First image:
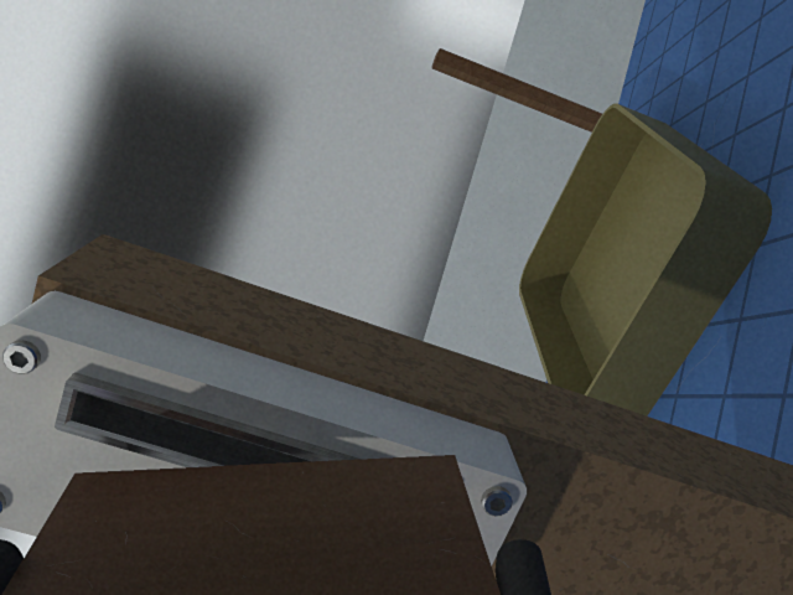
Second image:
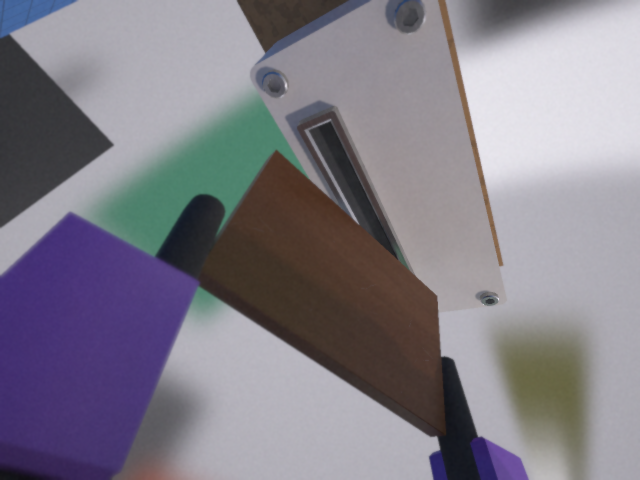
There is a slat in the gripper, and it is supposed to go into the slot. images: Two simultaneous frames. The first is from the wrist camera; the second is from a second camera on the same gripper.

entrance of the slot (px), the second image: [371, 228]
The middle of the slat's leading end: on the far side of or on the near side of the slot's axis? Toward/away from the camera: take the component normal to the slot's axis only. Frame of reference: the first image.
near side
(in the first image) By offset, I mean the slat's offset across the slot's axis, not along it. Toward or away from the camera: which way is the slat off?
Toward the camera
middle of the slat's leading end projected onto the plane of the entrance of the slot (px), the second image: [363, 223]
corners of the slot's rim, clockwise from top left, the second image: [307, 131], [329, 122], [414, 295], [398, 297]
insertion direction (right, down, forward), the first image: [-0.05, -0.31, 0.95]
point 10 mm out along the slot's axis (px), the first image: [250, 492]
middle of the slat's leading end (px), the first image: [270, 473]
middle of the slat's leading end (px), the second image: [361, 234]
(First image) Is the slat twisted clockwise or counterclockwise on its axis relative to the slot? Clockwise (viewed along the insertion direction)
counterclockwise
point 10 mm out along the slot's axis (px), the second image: [368, 251]
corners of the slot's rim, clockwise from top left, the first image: [76, 392], [435, 500], [424, 526], [68, 422]
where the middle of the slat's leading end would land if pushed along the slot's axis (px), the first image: [273, 459]
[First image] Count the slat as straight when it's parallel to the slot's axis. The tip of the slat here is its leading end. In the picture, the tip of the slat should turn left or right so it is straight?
right
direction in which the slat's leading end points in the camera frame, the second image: [0.19, -0.66, 0.72]
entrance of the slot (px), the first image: [258, 462]
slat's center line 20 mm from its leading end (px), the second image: [352, 285]
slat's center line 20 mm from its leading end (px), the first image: [260, 543]
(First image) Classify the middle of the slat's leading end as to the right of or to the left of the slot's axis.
right
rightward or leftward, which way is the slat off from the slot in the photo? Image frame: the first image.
rightward
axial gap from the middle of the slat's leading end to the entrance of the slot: 5.0 mm
